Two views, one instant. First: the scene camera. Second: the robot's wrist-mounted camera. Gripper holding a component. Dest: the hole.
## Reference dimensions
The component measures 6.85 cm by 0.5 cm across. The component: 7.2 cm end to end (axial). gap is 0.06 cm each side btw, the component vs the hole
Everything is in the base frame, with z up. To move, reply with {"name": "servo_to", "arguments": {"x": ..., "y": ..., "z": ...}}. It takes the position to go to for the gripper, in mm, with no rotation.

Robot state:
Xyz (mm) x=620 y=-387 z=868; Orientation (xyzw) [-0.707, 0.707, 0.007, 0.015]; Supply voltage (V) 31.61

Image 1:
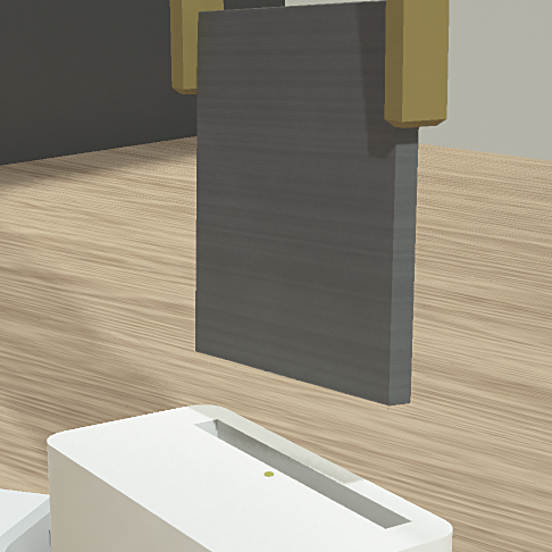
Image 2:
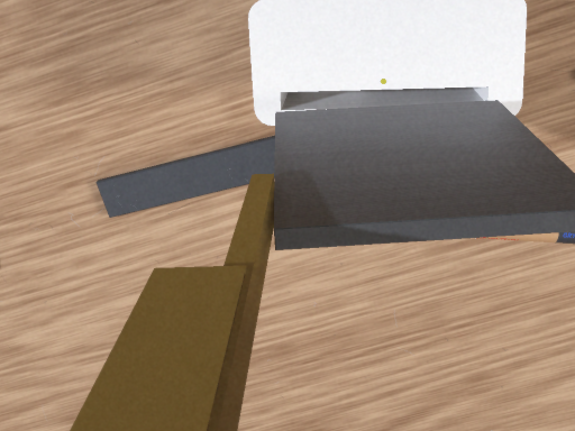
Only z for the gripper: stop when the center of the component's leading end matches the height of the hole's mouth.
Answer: {"name": "servo_to", "arguments": {"x": 620, "y": -387, "z": 848}}
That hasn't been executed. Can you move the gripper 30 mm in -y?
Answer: {"name": "servo_to", "arguments": {"x": 620, "y": -417, "z": 868}}
